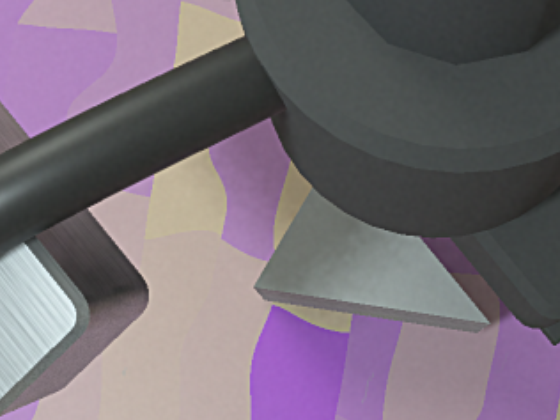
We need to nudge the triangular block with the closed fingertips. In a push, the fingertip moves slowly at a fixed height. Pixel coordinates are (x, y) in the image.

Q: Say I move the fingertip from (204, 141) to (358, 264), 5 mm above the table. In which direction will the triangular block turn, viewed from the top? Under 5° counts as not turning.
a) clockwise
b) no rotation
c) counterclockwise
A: b
